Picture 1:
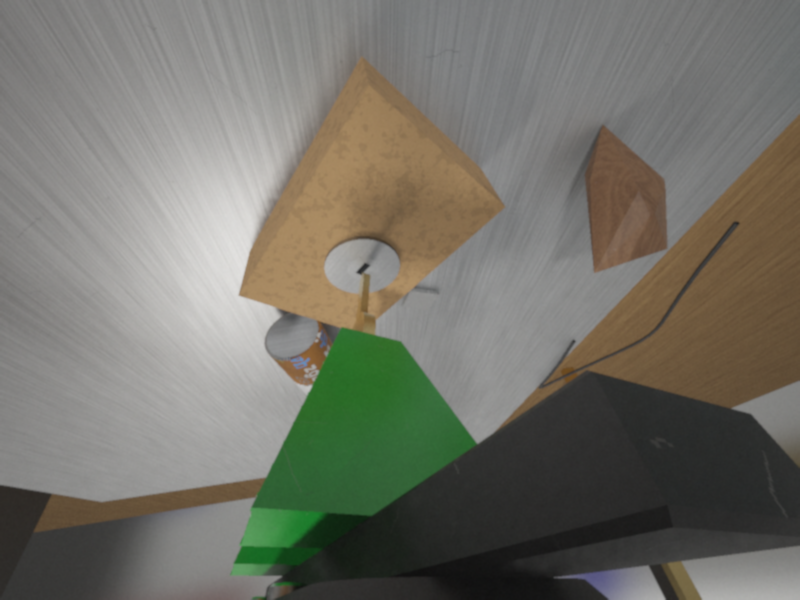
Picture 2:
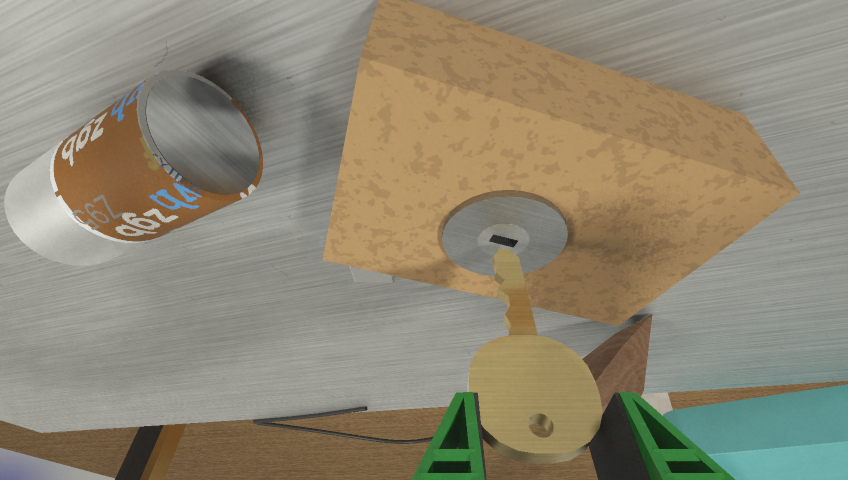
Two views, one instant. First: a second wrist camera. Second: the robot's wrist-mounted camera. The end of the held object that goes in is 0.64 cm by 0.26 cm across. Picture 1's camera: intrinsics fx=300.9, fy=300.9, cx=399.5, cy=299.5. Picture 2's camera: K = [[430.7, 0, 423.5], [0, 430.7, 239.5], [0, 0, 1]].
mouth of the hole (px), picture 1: [362, 269]
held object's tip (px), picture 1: [365, 275]
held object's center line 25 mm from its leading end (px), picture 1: [360, 322]
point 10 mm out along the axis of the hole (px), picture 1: [364, 287]
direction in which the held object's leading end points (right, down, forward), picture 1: [-0.02, -0.69, 0.72]
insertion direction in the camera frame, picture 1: [-0.14, -0.77, 0.63]
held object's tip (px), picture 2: [502, 252]
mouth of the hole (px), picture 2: [503, 240]
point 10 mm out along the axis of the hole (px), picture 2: [505, 274]
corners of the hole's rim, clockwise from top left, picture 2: [493, 234], [518, 240], [513, 247], [488, 241]
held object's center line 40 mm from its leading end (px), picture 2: [535, 411]
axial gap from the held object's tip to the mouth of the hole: 3.0 mm
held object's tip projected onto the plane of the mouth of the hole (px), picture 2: [502, 242]
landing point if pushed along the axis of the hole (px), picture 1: [364, 269]
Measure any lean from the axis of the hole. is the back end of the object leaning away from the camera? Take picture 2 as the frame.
no
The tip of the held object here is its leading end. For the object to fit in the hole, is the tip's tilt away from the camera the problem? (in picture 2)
Yes
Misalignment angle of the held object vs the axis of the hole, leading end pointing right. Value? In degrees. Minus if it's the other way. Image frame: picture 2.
-5.3
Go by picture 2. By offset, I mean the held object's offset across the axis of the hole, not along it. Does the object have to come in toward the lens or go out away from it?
in
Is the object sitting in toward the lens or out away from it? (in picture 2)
out
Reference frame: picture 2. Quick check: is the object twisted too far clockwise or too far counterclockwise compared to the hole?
counterclockwise
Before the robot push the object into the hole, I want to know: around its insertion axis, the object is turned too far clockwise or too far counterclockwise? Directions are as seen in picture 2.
Too far counterclockwise
